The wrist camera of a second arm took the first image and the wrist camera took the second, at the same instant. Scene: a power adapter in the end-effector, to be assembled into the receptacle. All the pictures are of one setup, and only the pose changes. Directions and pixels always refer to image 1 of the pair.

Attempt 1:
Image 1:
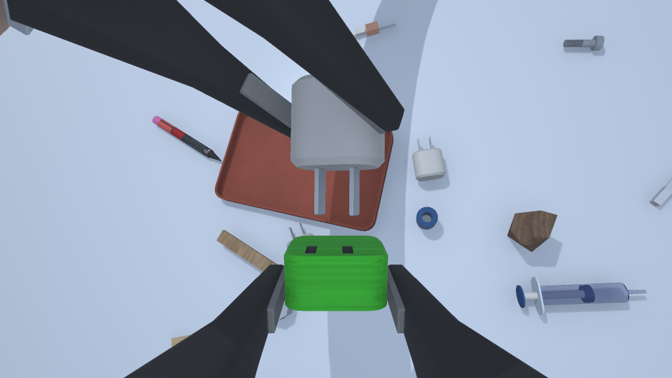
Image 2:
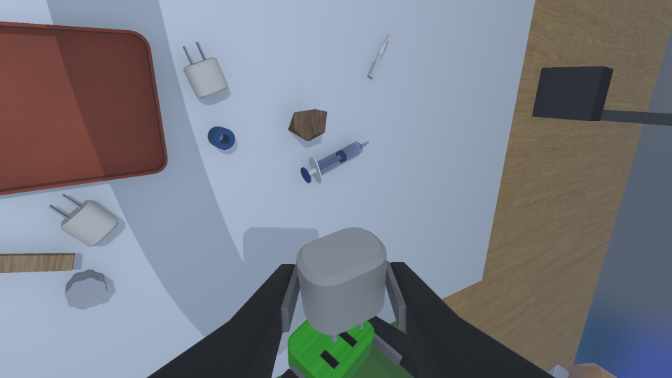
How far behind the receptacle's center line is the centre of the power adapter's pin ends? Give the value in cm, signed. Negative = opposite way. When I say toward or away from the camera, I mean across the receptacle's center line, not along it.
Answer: 0.0
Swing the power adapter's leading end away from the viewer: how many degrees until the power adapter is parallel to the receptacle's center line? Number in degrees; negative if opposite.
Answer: 9
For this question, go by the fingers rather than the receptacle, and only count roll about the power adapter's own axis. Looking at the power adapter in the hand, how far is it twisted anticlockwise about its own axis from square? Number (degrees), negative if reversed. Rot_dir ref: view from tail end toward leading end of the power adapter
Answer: 28
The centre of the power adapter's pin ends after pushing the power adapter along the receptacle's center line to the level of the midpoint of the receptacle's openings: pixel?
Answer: (336, 249)

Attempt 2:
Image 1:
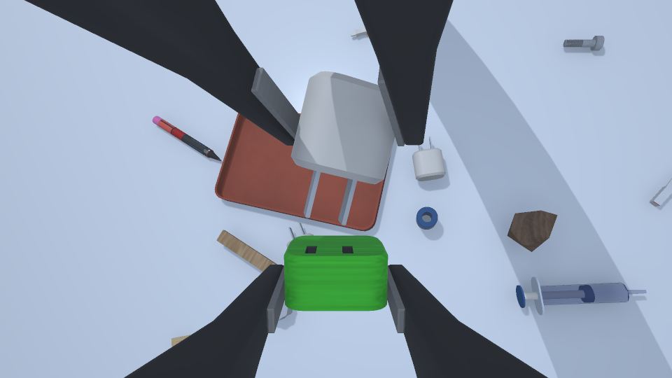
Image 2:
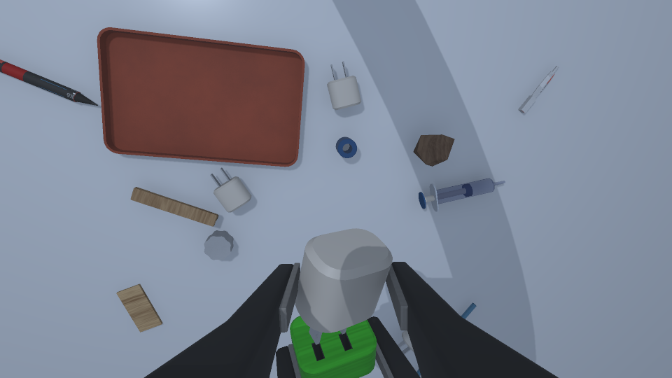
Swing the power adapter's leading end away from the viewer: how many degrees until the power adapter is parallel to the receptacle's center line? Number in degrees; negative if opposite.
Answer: 1
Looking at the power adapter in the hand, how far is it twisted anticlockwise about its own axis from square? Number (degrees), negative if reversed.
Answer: 31
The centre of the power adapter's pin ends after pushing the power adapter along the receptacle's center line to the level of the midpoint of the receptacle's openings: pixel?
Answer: (324, 249)

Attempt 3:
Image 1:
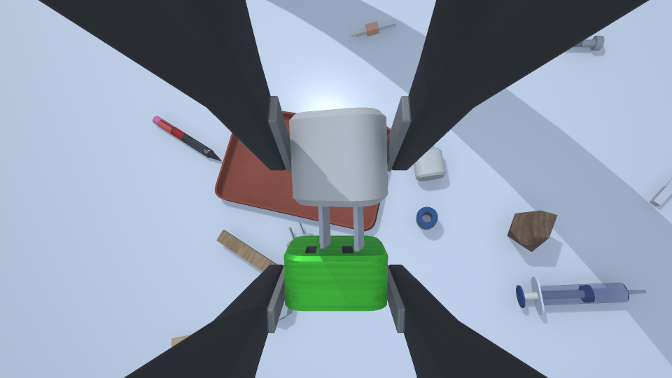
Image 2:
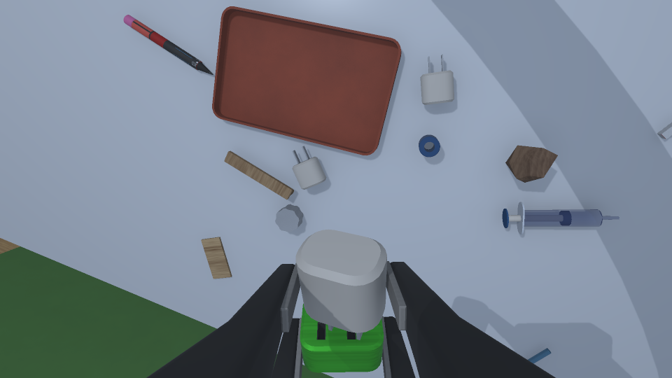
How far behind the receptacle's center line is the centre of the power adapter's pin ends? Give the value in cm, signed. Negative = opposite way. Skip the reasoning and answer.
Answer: 0.0
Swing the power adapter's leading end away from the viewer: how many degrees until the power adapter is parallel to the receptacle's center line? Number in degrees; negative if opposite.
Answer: 0
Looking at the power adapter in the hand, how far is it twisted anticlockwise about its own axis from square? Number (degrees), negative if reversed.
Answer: -22
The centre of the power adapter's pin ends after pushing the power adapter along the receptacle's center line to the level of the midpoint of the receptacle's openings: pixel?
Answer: (342, 249)
